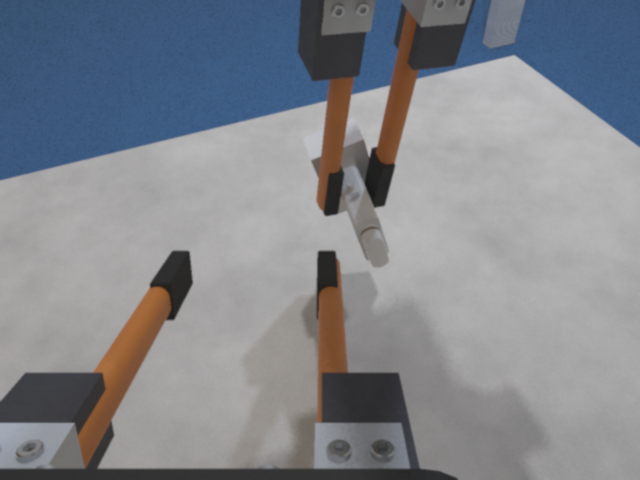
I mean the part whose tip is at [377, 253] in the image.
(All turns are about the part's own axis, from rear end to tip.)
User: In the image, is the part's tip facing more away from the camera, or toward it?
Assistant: toward

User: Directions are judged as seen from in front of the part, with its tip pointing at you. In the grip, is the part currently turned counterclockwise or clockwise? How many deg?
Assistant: 21° counterclockwise

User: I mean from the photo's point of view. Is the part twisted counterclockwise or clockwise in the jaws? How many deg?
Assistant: 21° counterclockwise
